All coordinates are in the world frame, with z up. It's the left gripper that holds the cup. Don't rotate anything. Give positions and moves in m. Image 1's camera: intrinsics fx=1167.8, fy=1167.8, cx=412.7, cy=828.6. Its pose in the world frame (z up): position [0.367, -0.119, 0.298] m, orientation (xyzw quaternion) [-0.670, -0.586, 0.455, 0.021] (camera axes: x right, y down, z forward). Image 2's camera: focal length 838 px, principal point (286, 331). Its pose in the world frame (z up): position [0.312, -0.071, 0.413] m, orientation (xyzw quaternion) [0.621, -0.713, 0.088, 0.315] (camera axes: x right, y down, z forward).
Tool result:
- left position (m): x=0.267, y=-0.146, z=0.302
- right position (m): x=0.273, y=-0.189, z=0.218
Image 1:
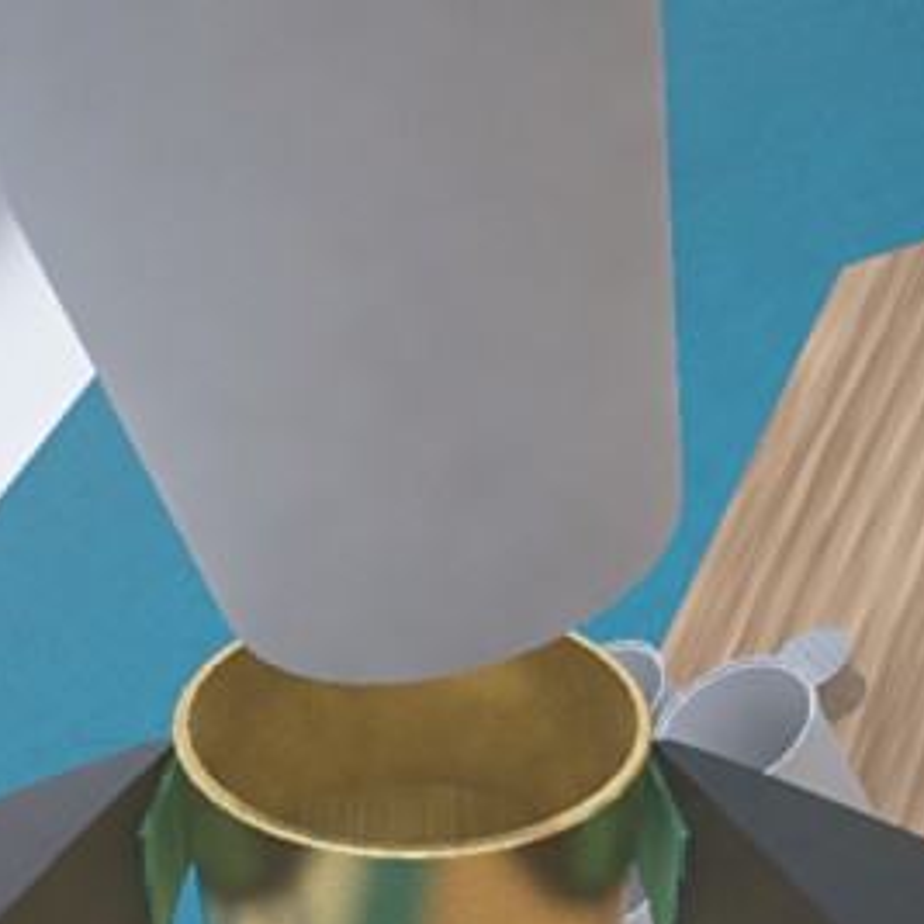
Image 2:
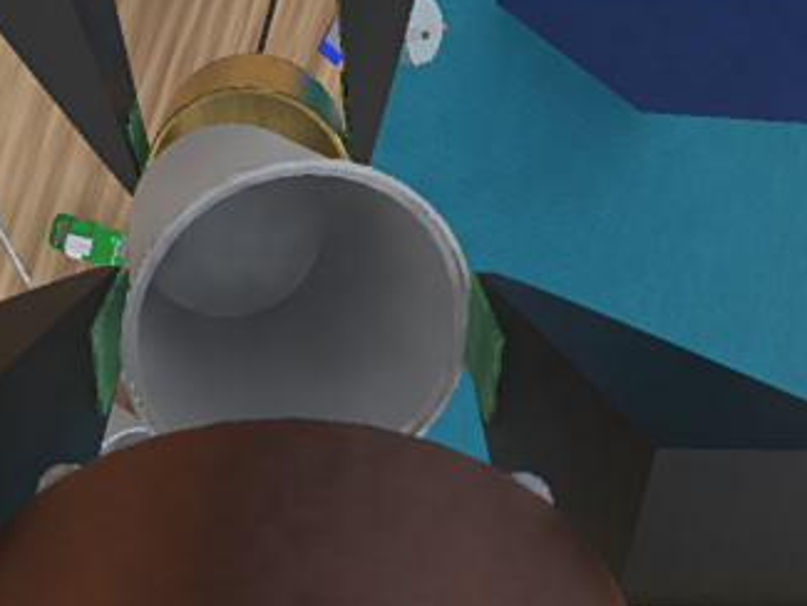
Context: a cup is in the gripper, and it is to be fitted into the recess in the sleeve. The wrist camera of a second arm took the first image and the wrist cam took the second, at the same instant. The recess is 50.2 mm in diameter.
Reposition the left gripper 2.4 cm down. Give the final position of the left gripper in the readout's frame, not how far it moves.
x=0.267, y=-0.146, z=0.278

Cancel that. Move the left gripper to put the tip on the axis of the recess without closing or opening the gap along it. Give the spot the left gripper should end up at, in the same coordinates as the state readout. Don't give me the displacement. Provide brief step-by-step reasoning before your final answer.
Now at x=0.267, y=-0.146, z=0.302
Move by x=0.000, y=-0.003, z=0.002
x: 0.267 + 0.000 = 0.267
y: -0.146 - 0.003 = -0.149
z: 0.302 + 0.002 = 0.304
=> x=0.267, y=-0.149, z=0.304
